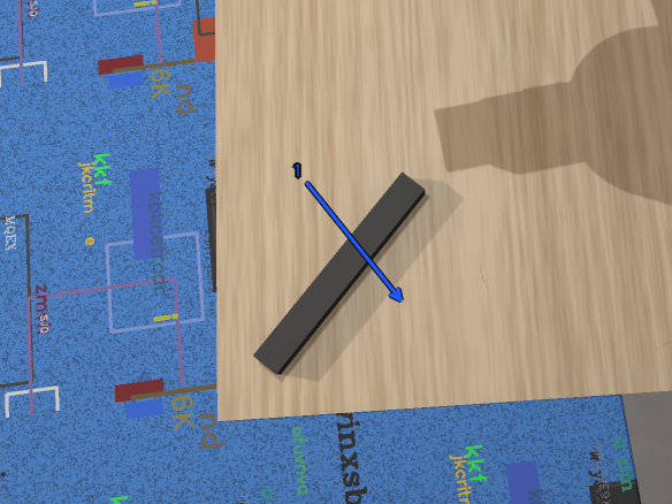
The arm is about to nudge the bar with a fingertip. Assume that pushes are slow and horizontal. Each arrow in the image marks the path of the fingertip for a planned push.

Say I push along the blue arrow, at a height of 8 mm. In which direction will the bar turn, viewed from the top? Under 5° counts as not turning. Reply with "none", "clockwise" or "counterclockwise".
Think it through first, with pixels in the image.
The push goes from [307, 183] to [400, 299].
In the image, it goes mostly down.
The center of mass is at [342, 271].
The push's line passes right of the center of mass.
Pushing down, right of the center of mass, turns it clockwise.
Answer: clockwise
